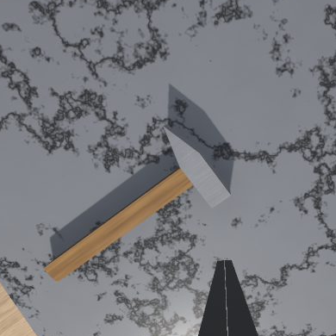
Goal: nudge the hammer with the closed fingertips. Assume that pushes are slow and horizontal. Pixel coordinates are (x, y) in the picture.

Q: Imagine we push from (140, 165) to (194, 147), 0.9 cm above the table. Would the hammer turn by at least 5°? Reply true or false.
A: true
